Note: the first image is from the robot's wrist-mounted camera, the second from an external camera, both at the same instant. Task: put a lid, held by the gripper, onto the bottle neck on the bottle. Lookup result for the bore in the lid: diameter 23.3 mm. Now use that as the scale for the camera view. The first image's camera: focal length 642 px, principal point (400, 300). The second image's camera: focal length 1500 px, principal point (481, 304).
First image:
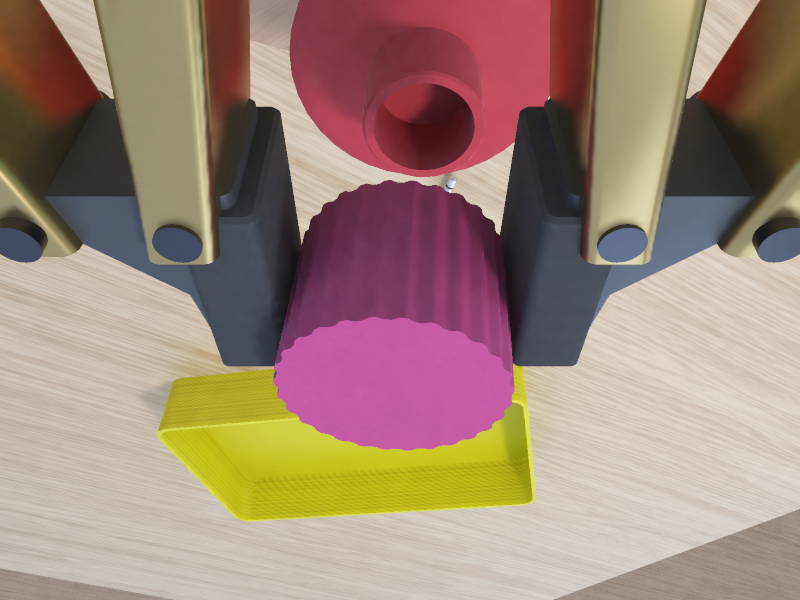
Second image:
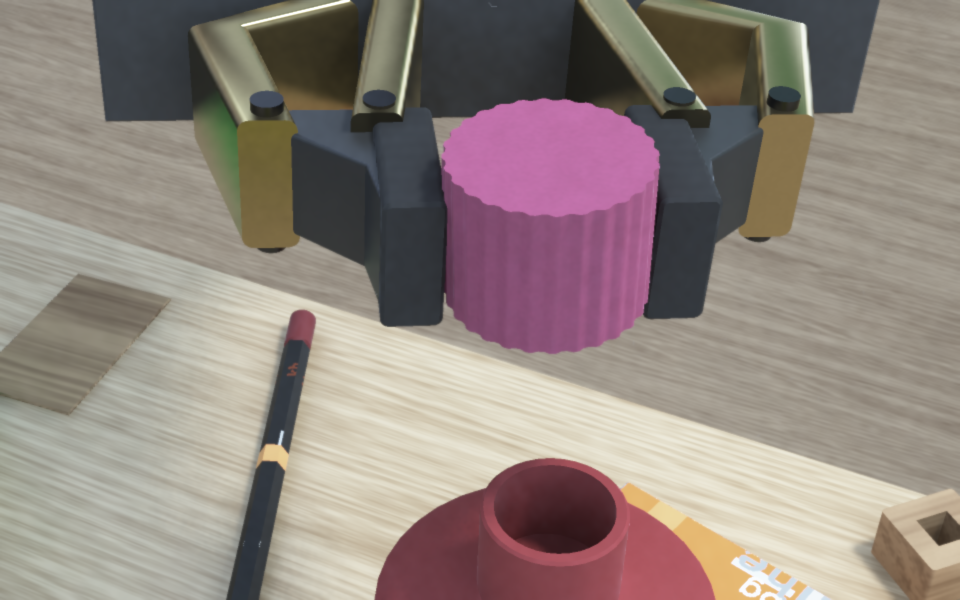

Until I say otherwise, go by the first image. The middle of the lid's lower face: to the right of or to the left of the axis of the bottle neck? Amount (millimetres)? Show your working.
Leading end at (403, 260), bottle neck at (423, 129)
Gap along the axis ≈ 37.1 mm
Pushed straight on, it lands at (407, 106)
Its miss has a component of 16.9 px left
Scale that way ≈ 5.71 px/mm
Offset = 16.9 / 5.71 = 3.0 mm
=> 3.0 mm left
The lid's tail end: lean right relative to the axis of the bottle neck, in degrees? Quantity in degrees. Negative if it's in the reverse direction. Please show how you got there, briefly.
Leading end at (403, 260)
20 mm back along its center line: (393, 385)
If it were straight, that would be at (399, 385)
The difference has a component of 6.2 px left
At about 8.76 px/mm, that's 6.2 / 8.76 = 0.7 mm
Its tail end leans asin(0.7 / 20) = 2° that way, so its leading end points right
=> -2
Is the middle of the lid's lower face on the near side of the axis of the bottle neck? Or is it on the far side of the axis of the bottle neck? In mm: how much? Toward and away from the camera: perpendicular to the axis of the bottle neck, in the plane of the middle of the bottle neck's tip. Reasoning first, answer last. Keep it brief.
The first image: leading end at (403, 260), bottle neck at (423, 129)
The second image: leading end at (545, 288), bottle neck at (555, 508)
Let g be the gap along the axis, d the offset away from the first image's camera, and s the offset to the right in the first image
s ≈ -3.0 mm
In the first image it looks 17.0 mm out along the axis: 0.56 g + 0.83 d + 0.02 s = 17.0
In the second image it looks 28.7 mm out along the axis: 0.7 g - 0.69 d + 0.16 s = 28.7
Solving: g = 37.2 mm, d = -4.5 mm
=> 4.5 mm to the near side
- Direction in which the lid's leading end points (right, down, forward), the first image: [0.06, -0.76, 0.65]
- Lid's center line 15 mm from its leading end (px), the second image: (549, 194)
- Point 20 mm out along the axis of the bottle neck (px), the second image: (564, 405)
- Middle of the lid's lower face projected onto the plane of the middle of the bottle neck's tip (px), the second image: (530, 487)
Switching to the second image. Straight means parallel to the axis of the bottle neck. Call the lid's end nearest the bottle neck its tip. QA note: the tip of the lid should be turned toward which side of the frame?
Left
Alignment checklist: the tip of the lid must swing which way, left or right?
left
